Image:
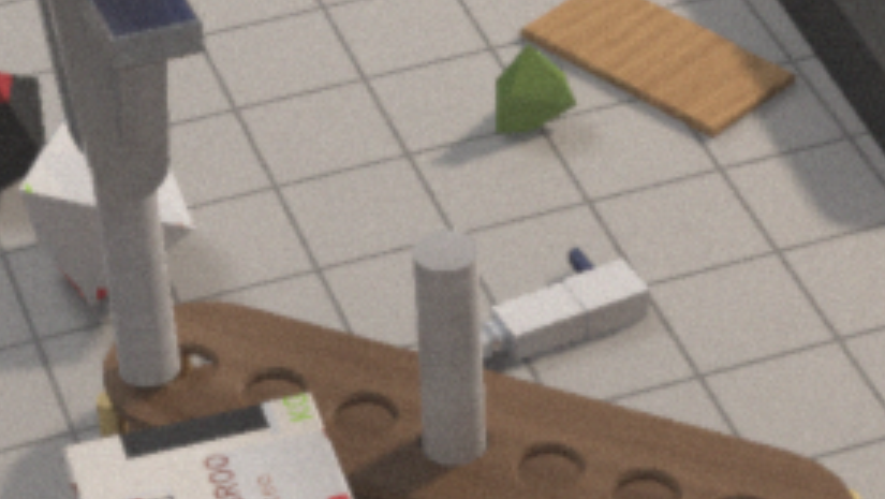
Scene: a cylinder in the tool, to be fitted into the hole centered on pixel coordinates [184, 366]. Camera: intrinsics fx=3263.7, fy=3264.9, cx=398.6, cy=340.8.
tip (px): (150, 369)
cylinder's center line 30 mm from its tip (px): (130, 229)
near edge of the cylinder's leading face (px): (151, 385)
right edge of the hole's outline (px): (214, 362)
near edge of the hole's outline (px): (186, 386)
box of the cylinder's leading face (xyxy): [120, 353, 180, 386]
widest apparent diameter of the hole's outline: 62 px
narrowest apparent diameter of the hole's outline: 40 px
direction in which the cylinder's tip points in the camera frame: [0.08, 0.84, 0.54]
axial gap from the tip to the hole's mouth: 1.2 mm
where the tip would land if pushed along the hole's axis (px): (150, 374)
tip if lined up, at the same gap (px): (183, 361)

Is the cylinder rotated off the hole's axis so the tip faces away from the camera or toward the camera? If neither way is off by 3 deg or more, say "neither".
toward

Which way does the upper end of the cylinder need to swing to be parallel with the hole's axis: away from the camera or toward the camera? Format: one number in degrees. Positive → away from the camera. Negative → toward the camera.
-8

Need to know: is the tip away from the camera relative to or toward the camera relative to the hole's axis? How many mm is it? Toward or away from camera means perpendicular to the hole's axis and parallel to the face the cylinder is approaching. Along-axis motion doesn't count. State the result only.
toward, 1.2 mm
